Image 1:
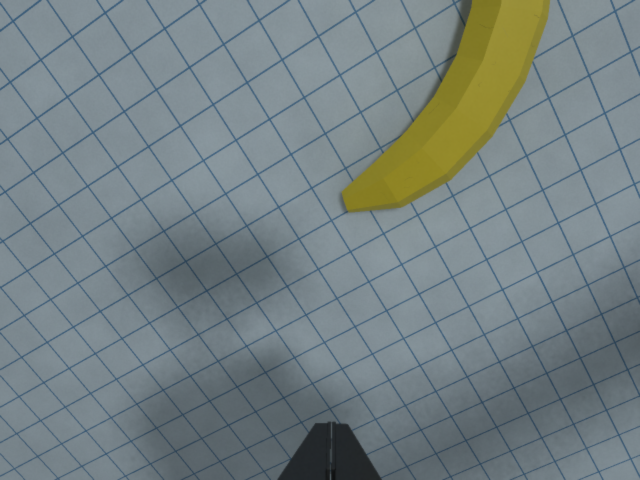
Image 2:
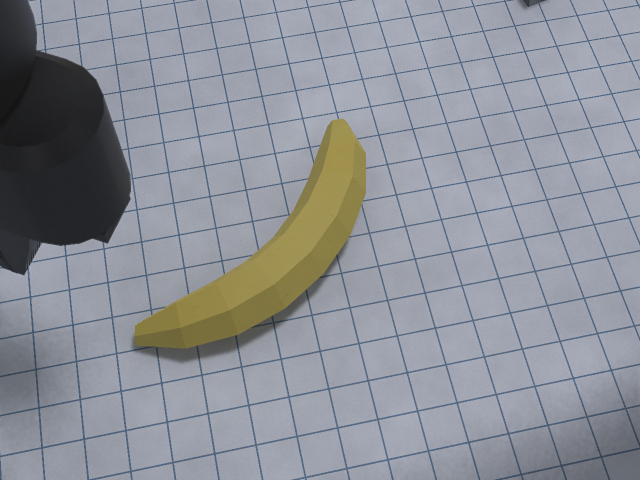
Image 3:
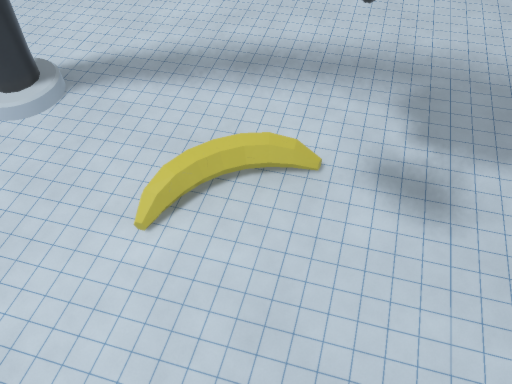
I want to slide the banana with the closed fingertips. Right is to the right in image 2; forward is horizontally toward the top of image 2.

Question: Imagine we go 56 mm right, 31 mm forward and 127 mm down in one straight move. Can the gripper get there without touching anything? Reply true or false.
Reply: false
